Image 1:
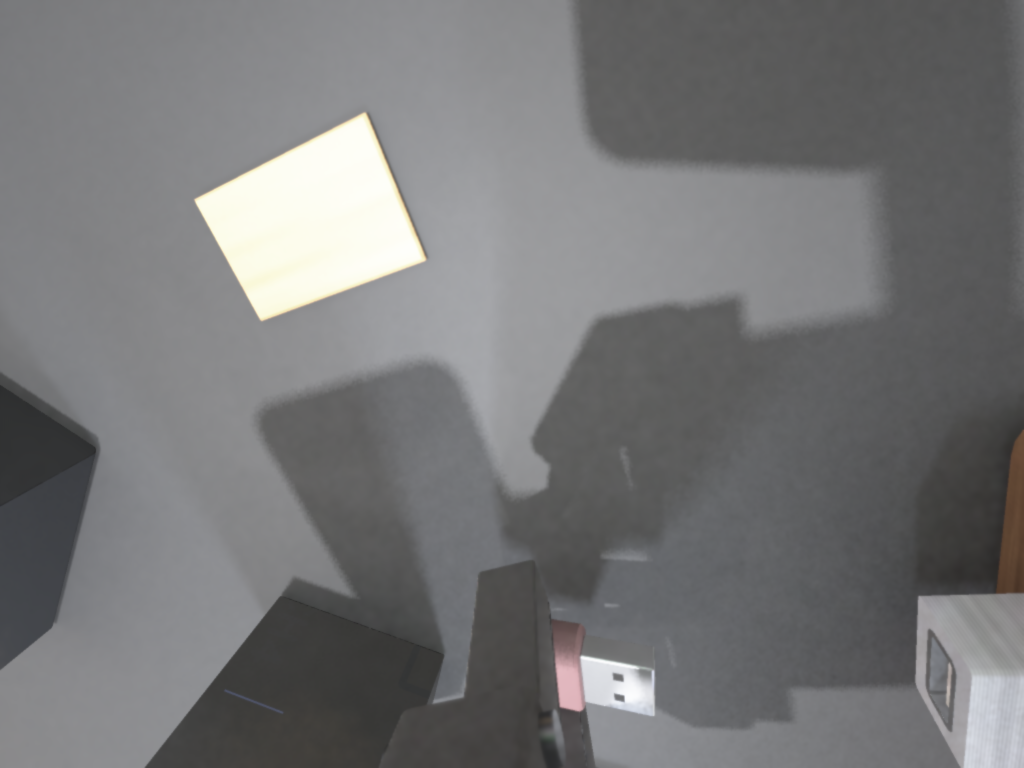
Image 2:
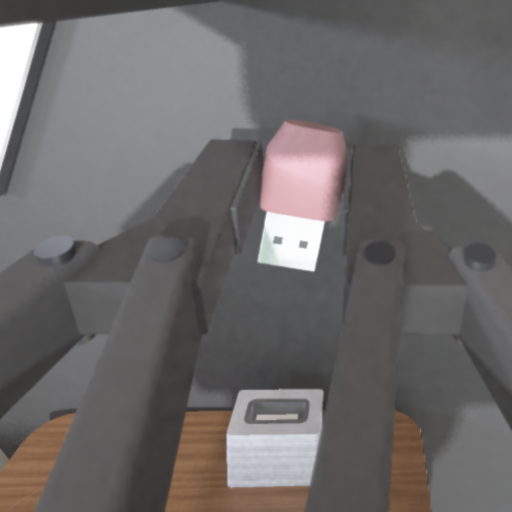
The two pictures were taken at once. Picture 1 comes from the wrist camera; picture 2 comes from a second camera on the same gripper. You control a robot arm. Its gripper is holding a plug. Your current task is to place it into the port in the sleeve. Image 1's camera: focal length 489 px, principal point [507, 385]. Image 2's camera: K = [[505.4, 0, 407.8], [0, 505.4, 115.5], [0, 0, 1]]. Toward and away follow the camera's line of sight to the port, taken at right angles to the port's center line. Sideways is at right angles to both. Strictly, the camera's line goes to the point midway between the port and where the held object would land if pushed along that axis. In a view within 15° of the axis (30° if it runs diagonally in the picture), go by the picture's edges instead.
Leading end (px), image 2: [287, 262]
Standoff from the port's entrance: 41.2 mm
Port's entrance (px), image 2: [277, 411]
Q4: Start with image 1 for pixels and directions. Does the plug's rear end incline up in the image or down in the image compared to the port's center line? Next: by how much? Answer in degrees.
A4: Up, 9°
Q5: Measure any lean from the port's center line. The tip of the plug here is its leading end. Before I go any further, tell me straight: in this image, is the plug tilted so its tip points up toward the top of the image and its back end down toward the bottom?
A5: No
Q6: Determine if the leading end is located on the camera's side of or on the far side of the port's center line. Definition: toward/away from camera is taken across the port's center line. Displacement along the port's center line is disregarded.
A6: Camera's side
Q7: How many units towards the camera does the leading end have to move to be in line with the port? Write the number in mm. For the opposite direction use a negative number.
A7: -3.0
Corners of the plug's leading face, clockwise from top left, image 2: [261, 253], [316, 262], [314, 272], [257, 263]
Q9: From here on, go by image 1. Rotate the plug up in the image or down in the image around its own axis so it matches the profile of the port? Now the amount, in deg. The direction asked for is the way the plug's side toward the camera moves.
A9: Up, 1°
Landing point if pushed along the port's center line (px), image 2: [284, 419]
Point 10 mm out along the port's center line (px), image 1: [862, 678]
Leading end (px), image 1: [654, 681]
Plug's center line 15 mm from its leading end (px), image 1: [567, 664]
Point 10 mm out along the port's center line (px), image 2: [278, 375]
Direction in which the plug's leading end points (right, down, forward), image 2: [-0.22, 0.97, 0.14]
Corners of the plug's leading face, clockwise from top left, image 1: [654, 645], [655, 692], [654, 717], [653, 670]
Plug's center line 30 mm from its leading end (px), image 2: [313, 128]
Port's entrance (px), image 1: [940, 680]
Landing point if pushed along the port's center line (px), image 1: [950, 688]
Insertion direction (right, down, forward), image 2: [-0.08, 0.97, 0.24]
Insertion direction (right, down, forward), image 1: [0.94, -0.16, -0.31]
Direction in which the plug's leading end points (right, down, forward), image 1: [0.95, 0.01, -0.32]
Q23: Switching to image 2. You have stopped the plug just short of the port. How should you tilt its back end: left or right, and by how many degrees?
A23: Left, 9°
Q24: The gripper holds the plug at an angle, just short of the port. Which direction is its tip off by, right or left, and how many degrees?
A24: Left, 9 degrees
